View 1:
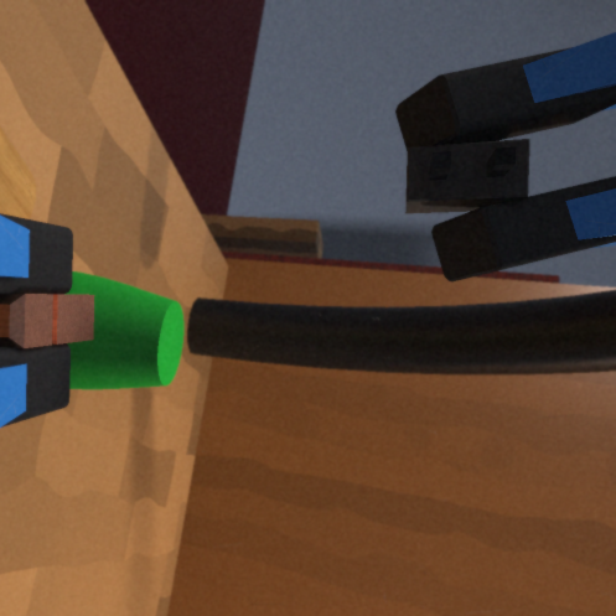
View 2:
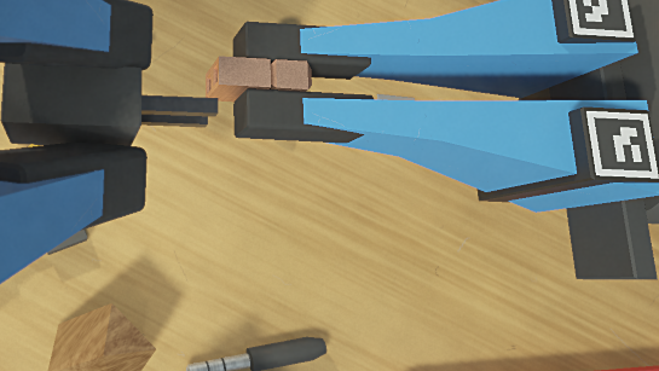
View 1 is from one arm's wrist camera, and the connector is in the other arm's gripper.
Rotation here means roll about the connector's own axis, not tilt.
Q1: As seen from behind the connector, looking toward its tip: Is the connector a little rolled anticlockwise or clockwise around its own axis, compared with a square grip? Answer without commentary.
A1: Anticlockwise
